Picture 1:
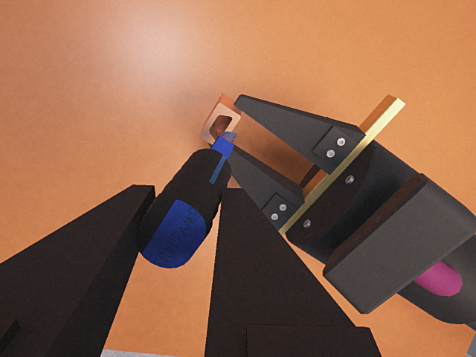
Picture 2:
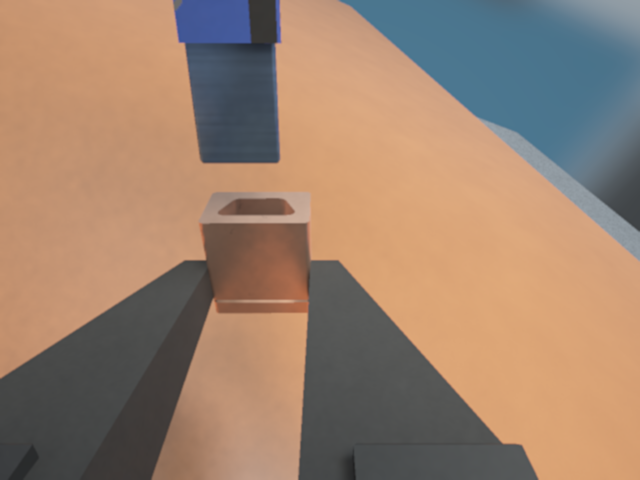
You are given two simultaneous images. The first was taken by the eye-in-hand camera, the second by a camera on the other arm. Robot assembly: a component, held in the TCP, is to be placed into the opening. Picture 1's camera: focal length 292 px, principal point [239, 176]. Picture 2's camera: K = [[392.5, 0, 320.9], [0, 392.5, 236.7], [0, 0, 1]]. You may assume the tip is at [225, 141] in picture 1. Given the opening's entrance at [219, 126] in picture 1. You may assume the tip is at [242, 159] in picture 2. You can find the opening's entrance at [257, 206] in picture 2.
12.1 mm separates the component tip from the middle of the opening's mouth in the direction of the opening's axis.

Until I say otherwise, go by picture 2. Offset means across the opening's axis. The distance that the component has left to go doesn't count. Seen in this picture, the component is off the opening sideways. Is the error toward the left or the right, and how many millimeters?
Toward the left, 1.9 mm

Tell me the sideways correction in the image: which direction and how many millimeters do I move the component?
Right, 1.9 mm

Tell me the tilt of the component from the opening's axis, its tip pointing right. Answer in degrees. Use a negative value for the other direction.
-2

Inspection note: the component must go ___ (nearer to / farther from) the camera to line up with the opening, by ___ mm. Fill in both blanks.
Farther from, 4.7 mm

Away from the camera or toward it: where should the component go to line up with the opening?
Away from it

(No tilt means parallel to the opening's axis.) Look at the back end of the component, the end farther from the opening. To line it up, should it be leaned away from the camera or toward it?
Toward it

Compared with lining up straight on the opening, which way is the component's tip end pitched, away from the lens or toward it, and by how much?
Toward the lens, 7°
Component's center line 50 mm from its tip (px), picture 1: [199, 184]
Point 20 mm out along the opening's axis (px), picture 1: [215, 140]
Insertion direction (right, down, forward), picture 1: [0.02, -0.46, 0.89]
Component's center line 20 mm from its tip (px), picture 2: [231, 31]
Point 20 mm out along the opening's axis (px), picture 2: [248, 106]
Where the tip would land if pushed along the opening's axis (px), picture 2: [249, 218]
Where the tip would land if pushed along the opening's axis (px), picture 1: [226, 133]

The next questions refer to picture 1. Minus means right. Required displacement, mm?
4.4 mm

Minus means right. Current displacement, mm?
-4.4 mm
